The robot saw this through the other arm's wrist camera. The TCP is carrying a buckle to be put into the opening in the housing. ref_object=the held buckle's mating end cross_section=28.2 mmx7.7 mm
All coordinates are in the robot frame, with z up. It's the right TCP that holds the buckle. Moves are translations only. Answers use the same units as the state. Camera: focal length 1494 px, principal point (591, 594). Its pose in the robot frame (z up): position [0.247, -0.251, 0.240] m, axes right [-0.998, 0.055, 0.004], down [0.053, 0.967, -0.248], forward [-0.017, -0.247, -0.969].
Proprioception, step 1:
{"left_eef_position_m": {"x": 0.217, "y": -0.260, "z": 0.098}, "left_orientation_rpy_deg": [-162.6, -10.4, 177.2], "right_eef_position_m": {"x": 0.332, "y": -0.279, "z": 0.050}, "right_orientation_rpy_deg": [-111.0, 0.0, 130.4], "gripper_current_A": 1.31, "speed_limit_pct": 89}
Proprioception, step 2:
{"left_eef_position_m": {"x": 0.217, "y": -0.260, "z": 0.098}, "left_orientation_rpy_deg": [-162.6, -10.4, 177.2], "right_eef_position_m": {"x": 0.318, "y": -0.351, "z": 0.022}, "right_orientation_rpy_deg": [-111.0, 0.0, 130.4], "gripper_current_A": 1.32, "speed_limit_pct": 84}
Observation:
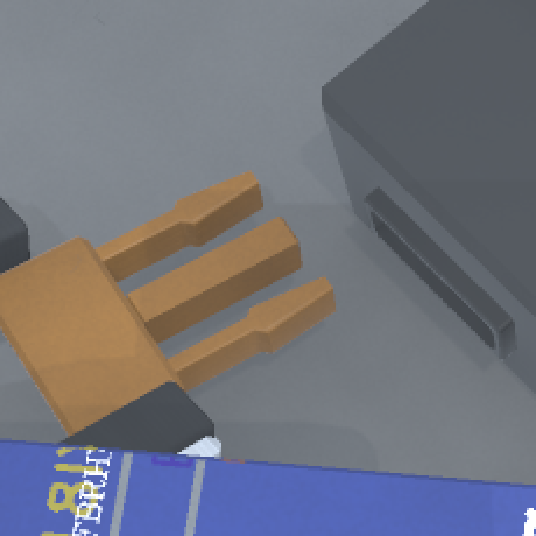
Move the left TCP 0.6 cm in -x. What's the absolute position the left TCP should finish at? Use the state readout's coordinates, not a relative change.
{"x": 0.211, "y": -0.260, "z": 0.098}
